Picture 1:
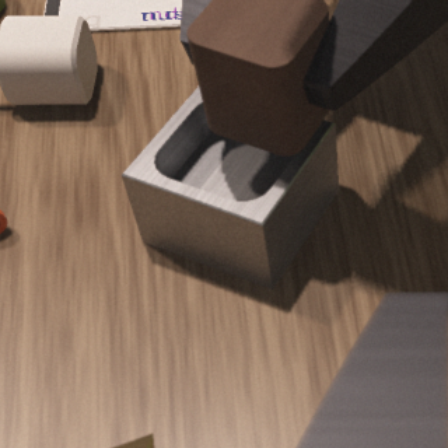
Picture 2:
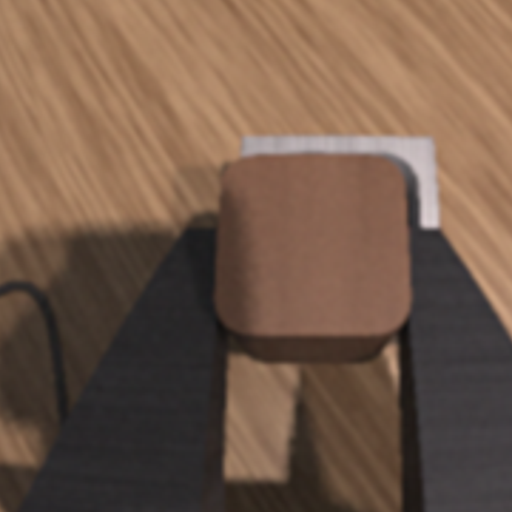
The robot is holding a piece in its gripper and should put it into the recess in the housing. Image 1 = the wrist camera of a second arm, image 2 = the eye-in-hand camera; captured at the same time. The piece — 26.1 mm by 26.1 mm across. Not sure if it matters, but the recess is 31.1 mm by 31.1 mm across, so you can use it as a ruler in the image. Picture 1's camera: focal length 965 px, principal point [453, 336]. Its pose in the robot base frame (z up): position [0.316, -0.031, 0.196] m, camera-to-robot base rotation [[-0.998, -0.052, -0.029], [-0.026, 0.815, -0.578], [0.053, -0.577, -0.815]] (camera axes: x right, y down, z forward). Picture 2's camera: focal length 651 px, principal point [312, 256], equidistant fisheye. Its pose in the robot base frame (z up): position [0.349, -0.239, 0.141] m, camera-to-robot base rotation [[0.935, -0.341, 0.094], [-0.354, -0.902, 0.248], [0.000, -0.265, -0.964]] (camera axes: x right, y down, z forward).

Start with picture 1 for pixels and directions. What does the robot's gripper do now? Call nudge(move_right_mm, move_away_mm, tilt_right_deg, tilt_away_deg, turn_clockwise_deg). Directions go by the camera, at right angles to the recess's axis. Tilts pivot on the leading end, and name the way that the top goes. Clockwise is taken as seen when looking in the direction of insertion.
nudge(-11.5, -7.7, 1, 2, 0)
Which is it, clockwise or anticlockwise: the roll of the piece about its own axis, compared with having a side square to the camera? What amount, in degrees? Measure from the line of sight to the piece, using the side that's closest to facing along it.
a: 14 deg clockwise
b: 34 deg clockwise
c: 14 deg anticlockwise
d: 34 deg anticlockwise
b
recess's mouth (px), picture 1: [231, 147]
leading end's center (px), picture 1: [272, 110]
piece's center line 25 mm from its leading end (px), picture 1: [260, 29]
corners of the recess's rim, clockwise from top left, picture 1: [208, 91], [315, 127], [256, 209], [142, 168]
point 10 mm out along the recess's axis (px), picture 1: [225, 116]
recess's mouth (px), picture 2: [339, 227]
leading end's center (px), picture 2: [312, 290]
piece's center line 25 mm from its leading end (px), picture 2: [312, 246]
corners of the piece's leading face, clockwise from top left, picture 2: [241, 221], [384, 221], [388, 363], [237, 363]
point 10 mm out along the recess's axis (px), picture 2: [341, 209]
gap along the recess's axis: 3.5 mm
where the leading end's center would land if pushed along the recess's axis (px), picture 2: [312, 294]
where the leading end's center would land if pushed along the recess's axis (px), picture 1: [274, 121]
